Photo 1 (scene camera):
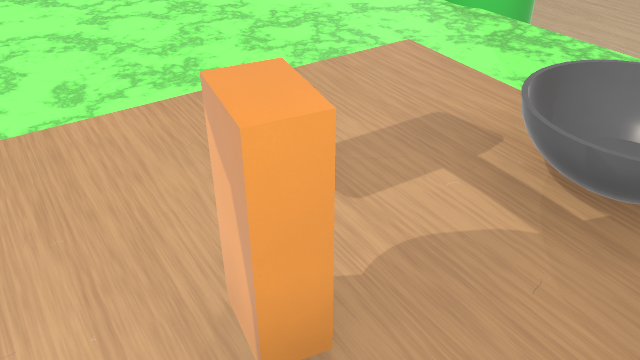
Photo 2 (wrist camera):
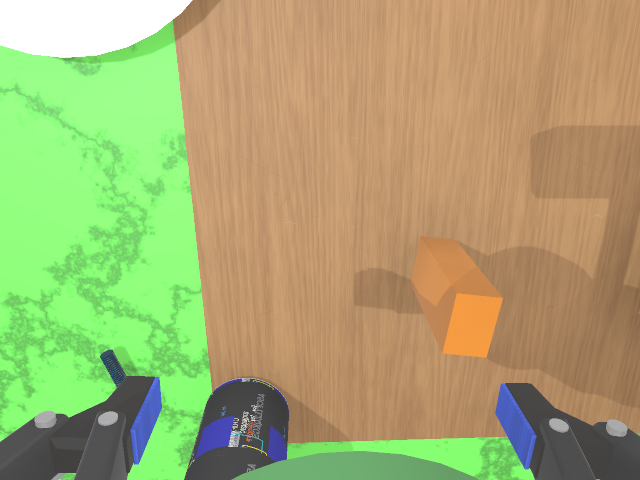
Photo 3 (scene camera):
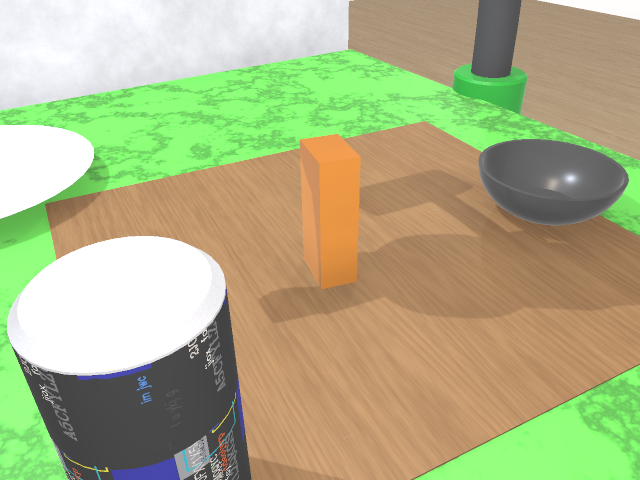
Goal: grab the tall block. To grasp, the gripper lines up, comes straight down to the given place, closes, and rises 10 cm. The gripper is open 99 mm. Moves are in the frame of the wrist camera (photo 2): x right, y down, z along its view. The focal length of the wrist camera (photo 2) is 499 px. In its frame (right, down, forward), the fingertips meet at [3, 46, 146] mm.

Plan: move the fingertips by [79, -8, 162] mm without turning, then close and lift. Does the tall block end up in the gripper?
Yes

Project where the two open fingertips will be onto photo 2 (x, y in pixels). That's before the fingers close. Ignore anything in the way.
[372, 298] and [530, 302]

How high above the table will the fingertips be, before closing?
54 mm
